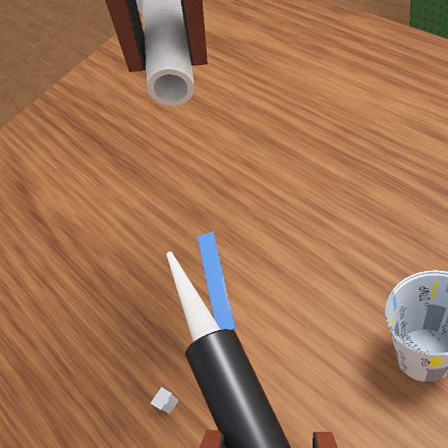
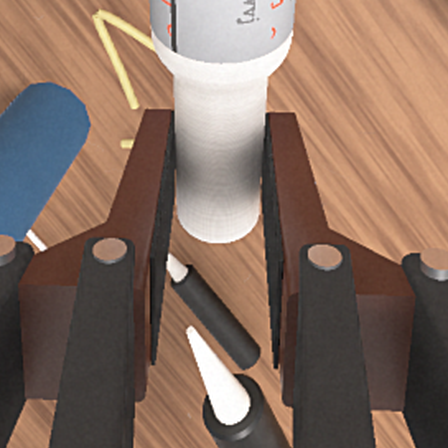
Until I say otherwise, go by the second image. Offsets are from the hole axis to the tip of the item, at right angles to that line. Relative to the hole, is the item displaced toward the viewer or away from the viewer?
Away from the viewer
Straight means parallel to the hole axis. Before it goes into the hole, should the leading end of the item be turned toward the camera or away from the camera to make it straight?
toward
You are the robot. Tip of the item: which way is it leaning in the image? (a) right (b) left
b
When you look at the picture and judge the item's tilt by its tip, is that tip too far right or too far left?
The tip is too far left.
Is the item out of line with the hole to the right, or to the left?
left
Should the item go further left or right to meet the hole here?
right
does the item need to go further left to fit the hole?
no
